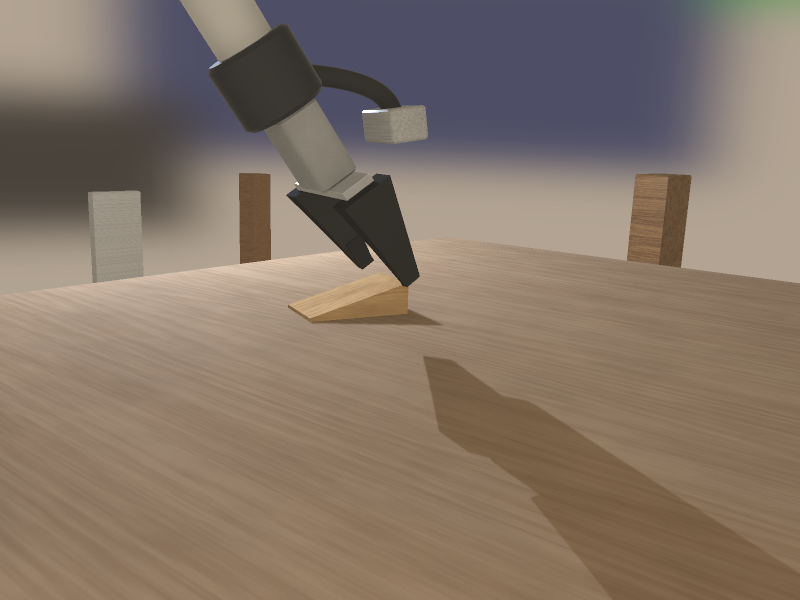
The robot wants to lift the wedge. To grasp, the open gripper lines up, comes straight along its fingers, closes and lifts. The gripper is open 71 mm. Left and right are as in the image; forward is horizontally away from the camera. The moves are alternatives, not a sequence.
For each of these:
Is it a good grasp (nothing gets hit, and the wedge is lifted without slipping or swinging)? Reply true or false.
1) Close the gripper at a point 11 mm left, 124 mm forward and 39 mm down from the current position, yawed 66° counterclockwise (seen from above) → false
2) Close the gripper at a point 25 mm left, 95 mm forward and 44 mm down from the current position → true
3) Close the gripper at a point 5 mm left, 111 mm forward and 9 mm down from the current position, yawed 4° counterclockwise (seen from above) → false
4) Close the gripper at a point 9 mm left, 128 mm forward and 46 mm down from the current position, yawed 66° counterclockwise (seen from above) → false
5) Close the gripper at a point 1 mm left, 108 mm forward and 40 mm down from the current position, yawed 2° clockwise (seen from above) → true
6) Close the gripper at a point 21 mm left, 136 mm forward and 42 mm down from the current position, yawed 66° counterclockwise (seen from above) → false
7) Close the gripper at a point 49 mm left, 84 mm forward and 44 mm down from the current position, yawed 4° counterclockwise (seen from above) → true
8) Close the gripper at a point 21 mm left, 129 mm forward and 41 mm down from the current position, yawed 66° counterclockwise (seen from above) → false
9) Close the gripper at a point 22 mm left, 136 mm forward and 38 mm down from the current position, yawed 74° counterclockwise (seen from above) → false
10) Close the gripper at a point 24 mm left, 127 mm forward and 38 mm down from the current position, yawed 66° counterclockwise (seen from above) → false
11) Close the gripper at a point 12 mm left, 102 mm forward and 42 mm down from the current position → true
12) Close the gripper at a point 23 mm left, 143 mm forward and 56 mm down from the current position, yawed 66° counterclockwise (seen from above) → false
